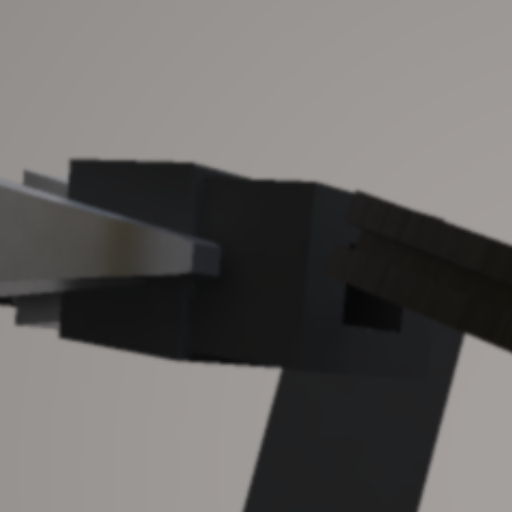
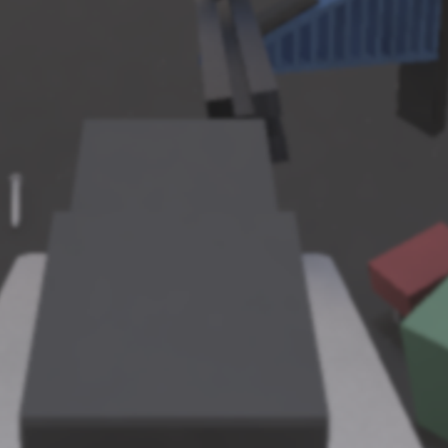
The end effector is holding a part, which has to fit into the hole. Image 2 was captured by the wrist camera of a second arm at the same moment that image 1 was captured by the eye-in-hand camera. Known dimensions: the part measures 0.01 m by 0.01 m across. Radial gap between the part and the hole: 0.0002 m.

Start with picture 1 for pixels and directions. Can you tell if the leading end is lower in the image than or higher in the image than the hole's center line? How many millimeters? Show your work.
Leading end at [371, 246], hole at [376, 289]
Gap along the axis ≈ 8.7 mm
Pushed straight in, it lands at [319, 241]
Its miss has a component of 42.1 px up in the image
Scale that way ≈ 8.06 px/mm
Offset = 42.1 / 8.06 = 5.2 mm
Answer: higher, 5.2 mm
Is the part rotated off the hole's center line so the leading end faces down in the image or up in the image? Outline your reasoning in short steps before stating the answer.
Leading end at [371, 246]
10 mm back along its center line: [432, 270]
If it were straight, that would be at [435, 251]
The difference has a component of 18.7 px down in the image
At about 9.11 px/mm, that's 18.7 / 9.11 = 2.1 mm
Its rear end leans asin(2.1 / 10) = 12° that way, so its leading end points up in the image
Answer: up
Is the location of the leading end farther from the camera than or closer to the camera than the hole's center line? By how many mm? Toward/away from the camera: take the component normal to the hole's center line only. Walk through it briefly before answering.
Picture 1: leading end at [371, 246], hole at [376, 289]
Picture 2: leading end at [247, 131], hole at [174, 198]
Let g be the gap along the axis, d the offset away from picture 1's camera, and s the offset downward in picture 1
s ≈ -5.2 mm
In picture 1 it looks -0.9 mm out along the axis: 0.7 g + 0.72 d + 0.02 s = -0.9
In picture 2 it looks 9.9 mm across the axis (right is positive): -1.0 d - 0.07 s = 9.9
Solving: g = 8.7 mm, d = -9.5 mm
Answer: closer, 9.5 mm
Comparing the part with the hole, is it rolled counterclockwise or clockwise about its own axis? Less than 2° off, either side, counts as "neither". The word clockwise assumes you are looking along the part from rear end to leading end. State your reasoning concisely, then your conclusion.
Across its leading end, its midline runs from [355, 286] to [386, 205]
Matched to the hole, that would run from [360, 287] to [382, 203]
So it's rolled about 9° clockwise
Answer: clockwise
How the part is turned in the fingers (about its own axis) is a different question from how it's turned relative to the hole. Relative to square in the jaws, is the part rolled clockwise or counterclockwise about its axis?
clockwise
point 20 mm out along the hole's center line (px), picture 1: [495, 303]
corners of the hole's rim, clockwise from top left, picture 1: [349, 242], [408, 256], [400, 333], [341, 325]
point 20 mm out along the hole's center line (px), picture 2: [174, 117]
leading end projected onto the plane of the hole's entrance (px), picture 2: [251, 167]
